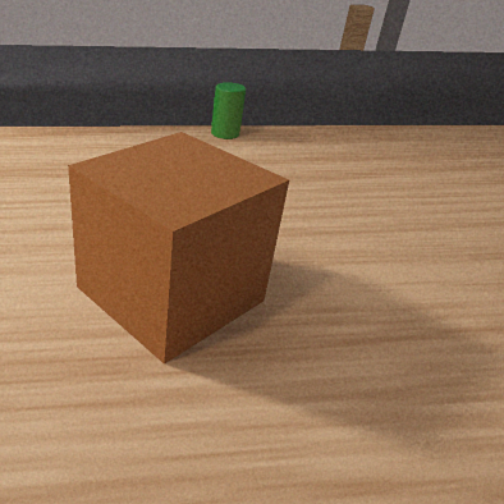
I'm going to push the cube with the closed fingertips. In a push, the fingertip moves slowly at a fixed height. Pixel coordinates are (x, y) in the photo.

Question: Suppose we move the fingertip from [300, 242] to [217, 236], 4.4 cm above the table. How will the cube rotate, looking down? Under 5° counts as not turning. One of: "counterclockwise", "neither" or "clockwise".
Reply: clockwise
